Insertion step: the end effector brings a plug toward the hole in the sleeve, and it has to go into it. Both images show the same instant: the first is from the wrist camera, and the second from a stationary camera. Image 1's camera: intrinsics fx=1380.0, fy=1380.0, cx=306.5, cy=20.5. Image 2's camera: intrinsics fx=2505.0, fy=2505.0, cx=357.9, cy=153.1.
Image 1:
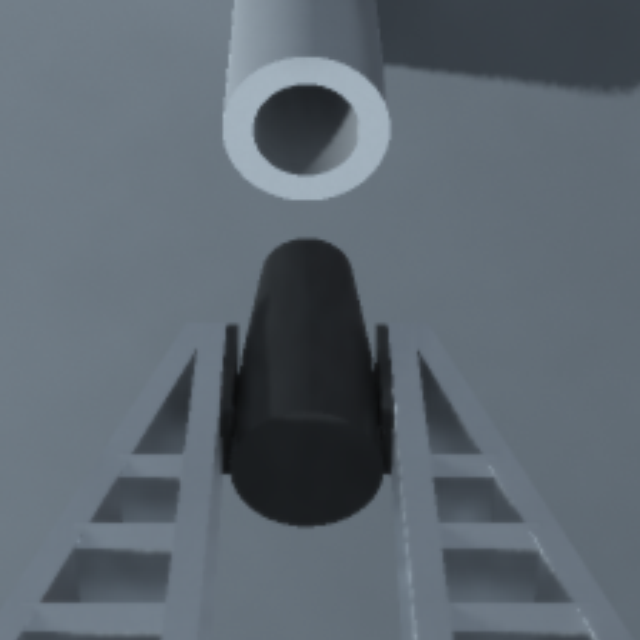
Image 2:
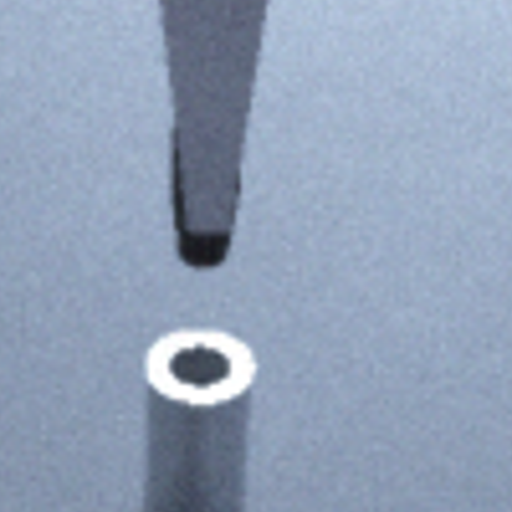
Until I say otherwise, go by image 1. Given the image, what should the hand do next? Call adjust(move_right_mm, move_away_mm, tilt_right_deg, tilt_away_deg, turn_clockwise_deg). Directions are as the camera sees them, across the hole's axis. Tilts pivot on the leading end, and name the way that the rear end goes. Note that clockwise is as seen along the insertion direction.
adjust(0.0, -0.3, 0, 0, 0)
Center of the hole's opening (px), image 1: (306, 130)
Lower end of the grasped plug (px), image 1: (306, 275)
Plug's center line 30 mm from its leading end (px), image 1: (306, 451)
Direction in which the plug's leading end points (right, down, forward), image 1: [0.00, -0.45, 0.89]
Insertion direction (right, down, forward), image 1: [0.00, -0.45, 0.89]
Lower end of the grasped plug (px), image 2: (203, 252)
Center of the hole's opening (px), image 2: (200, 366)
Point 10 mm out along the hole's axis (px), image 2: (201, 333)
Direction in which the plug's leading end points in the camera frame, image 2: [-0.07, 0.80, 0.59]
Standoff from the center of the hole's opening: 34 mm
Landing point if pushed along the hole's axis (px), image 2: (198, 365)
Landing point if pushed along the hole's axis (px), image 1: (306, 132)
